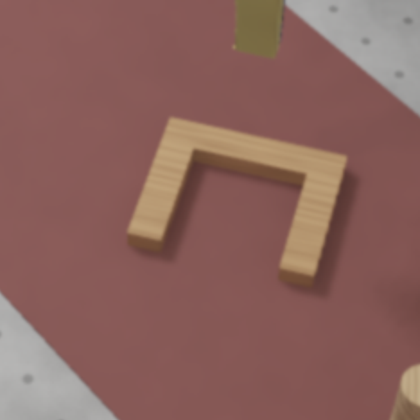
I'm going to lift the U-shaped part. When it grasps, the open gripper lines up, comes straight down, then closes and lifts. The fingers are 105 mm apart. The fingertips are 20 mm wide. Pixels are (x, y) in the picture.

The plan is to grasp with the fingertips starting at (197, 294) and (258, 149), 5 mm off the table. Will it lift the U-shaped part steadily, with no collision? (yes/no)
no
